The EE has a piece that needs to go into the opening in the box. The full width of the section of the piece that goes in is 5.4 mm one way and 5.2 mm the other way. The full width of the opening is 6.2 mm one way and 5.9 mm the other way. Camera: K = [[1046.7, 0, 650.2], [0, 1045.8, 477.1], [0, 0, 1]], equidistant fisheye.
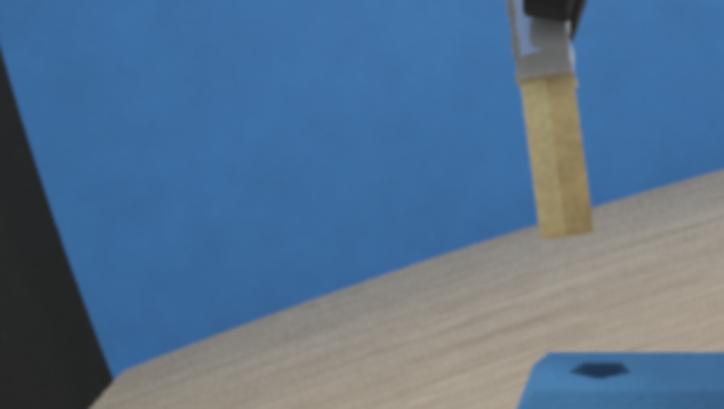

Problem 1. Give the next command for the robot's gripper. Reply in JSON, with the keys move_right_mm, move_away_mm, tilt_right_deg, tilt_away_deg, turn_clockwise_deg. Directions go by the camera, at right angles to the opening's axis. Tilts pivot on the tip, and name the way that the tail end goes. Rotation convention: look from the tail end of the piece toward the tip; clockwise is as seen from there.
{"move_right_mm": 3.1, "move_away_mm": -5.7, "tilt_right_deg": 7, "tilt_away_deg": -12, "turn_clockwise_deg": 1}

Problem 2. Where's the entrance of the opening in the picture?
(600, 369)

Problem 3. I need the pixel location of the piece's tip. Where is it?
(567, 235)

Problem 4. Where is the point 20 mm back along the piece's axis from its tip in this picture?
(543, 46)

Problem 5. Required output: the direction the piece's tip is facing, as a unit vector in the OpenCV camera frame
[0.13, 0.97, 0.18]

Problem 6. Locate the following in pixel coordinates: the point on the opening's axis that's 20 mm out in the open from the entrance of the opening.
(598, 169)

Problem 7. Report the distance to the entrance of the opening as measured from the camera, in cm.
10.5 cm

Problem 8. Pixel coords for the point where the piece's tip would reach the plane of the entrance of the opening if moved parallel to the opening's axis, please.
(570, 355)

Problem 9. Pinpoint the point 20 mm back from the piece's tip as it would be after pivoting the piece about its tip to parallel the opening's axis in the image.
(565, 39)
